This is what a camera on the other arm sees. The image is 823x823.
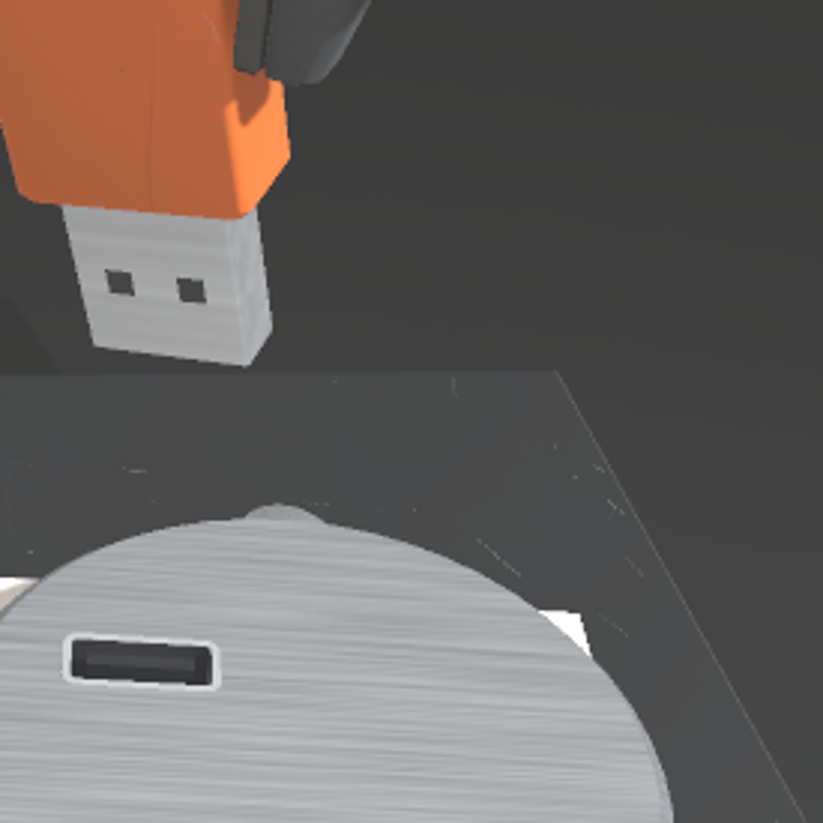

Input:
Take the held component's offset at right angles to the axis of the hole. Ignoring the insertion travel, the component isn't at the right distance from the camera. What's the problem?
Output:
It's too close to the camera.
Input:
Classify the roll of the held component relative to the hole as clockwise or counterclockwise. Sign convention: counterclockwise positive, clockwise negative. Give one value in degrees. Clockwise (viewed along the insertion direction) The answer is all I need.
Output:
-25
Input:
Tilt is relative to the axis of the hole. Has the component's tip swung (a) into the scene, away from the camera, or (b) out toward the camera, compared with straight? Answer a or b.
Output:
a
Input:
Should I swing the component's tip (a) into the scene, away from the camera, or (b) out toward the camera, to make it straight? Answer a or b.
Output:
b
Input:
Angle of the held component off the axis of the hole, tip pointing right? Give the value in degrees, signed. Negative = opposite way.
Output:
+14
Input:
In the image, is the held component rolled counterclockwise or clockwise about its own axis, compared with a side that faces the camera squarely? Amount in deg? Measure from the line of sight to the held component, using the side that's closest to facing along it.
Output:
clockwise, 30 degrees
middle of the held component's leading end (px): (182, 339)
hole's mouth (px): (141, 662)
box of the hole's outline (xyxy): [70, 638, 213, 686]
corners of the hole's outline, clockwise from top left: (72, 638), (211, 646), (213, 686), (70, 678)
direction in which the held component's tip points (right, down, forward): [0.17, 0.67, 0.73]
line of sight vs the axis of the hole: 46 degrees
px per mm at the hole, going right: 11.2
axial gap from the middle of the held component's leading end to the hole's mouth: 36.8 mm
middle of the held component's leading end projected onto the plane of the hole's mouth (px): (140, 707)
